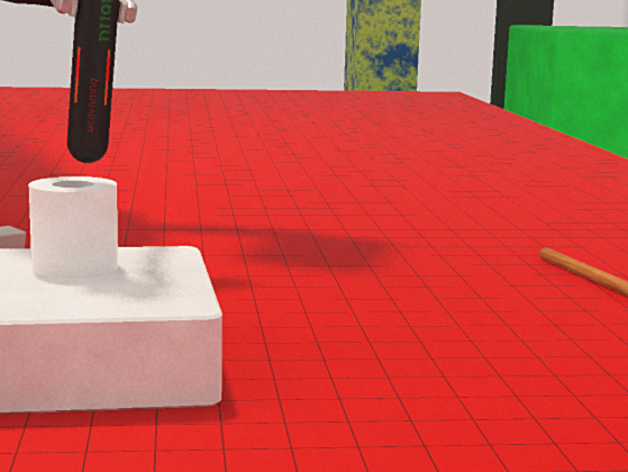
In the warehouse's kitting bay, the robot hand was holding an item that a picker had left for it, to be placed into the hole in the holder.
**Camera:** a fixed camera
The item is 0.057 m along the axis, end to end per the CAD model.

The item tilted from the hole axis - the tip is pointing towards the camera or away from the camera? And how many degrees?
towards, 1 degree

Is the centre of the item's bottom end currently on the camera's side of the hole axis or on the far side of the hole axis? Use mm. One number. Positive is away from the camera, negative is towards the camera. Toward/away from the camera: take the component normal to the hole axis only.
0.5

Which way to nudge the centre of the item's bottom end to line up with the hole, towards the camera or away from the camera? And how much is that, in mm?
towards, 0.5 mm

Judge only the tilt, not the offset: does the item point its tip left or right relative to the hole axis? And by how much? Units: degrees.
left, 5 degrees

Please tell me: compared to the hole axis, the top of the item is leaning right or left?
right

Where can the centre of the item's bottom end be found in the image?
(86, 162)

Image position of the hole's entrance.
(73, 184)

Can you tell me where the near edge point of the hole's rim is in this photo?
(72, 187)

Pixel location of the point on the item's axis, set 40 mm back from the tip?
(96, 14)

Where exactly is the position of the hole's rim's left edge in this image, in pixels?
(51, 184)

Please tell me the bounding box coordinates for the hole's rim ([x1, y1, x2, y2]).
[51, 180, 94, 187]

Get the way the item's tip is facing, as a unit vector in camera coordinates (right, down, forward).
[-0.11, 0.97, 0.22]

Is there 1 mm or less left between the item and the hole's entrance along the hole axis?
no

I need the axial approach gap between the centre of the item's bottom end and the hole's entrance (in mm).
5.8 mm

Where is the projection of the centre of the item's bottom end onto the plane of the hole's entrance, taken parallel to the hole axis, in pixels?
(86, 183)
